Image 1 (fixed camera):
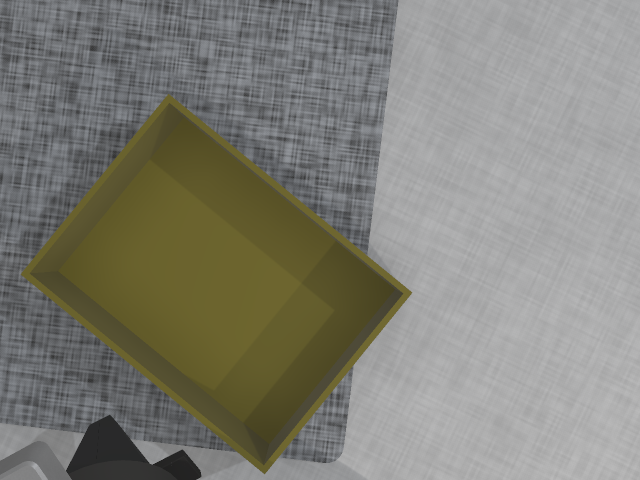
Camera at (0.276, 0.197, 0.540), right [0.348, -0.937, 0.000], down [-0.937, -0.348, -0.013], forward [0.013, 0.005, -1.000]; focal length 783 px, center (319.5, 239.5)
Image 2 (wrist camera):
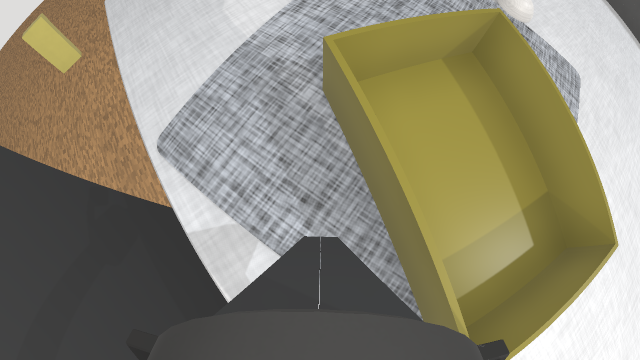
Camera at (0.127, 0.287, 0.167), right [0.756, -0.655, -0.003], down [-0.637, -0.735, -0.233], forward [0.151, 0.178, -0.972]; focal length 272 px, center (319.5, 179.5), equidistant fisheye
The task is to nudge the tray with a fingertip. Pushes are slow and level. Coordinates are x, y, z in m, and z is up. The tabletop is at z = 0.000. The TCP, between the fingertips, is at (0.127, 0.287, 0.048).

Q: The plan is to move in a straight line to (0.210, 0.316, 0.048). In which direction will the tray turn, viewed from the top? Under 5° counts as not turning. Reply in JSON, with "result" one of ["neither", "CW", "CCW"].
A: {"result": "CW"}
